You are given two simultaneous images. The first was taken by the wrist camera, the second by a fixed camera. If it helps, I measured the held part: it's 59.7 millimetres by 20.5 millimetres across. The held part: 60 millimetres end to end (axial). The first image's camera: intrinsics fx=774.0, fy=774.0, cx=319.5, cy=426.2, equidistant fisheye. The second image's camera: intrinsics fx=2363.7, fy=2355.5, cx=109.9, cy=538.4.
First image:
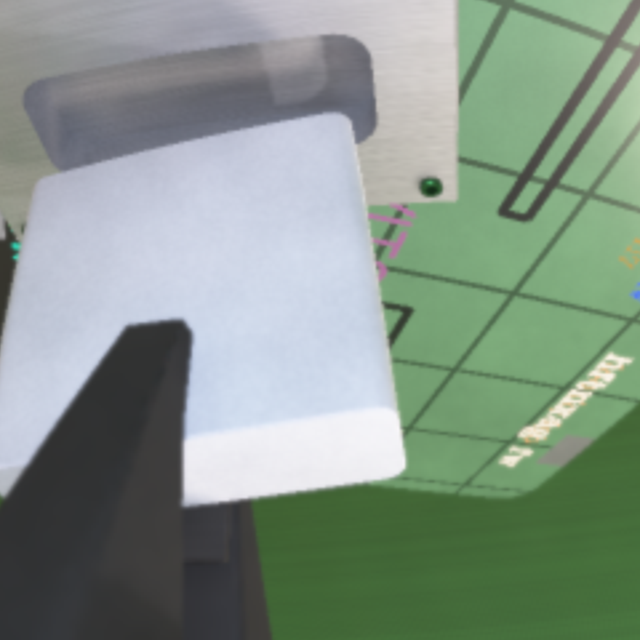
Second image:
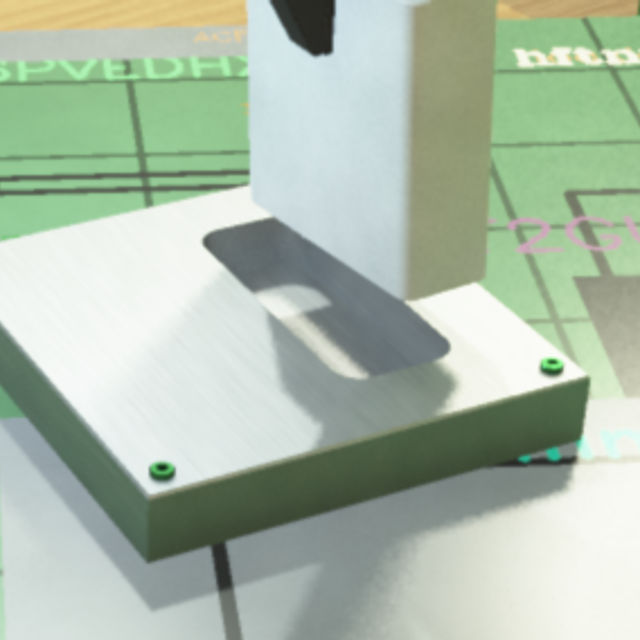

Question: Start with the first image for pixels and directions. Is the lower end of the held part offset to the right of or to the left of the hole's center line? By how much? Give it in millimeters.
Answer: 2.0 mm right
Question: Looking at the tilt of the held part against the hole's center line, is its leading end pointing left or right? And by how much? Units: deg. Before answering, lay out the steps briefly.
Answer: Leading end at [196, 182]
50 mm back along its center line: [190, 414]
If it were straight, that would be at [166, 420]
The difference has a component of 22.3 px right
At about 6.76 px/mm, that's 22.3 / 6.76 = 3.3 mm
Its back end leans asin(3.3 / 50) = 4° that way, so its leading end points left
Final answer: 4° left
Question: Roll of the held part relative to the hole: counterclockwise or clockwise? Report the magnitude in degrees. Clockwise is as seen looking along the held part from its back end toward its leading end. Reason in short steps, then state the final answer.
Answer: Across its leading end, its midline runs from [51, 217] to [356, 151]
Matched to the hole, that would run from [48, 211] to [357, 158]
So it's rolled about 3° counterclockwise
Final answer: 3° counterclockwise
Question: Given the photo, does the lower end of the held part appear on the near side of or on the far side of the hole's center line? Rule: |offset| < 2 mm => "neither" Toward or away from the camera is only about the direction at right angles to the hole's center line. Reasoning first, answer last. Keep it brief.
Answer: The first image: leading end at [196, 182], hole at [197, 109]
The second image: leading end at [364, 237], hole at [321, 291]
Let g be the gap along the axis, d the offset away from the first image's camera, and s the offset to the right in the first image
s ≈ 2.0 mm
In the first image it looks 13.5 mm out along the axis: 0.63 g + 0.78 d - 0.01 s = 13.5
In the second image it looks 7.8 mm across the axis (right is positive): 0.98 d - 0.19 s = 7.8
Solving: g = 11.1 mm, d = 8.3 mm
Final answer: far side
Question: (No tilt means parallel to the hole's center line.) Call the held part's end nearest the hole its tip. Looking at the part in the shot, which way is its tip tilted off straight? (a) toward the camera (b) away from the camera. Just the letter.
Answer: b
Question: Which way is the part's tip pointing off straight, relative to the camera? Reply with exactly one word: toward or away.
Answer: away
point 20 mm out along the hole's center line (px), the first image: [185, 182]
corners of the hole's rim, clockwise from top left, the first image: [12, 85], [368, 30], [379, 144], [61, 182]
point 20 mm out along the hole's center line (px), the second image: [327, 205]
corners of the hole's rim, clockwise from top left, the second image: [190, 235], [299, 209], [463, 353], [346, 383]
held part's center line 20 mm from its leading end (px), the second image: [364, 145]
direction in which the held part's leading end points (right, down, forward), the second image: [0.05, 0.84, 0.54]
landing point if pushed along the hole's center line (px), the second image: [360, 285]
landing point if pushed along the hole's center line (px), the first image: [202, 143]
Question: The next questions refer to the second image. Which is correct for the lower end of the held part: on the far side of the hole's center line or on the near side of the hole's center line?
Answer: far side
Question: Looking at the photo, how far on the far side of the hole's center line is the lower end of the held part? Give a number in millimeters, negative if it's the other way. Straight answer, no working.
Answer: 3.7
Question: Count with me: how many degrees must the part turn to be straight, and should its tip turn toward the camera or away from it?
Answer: 3 degrees, away from the camera.
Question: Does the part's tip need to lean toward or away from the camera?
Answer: It needs to lean away from the camera.
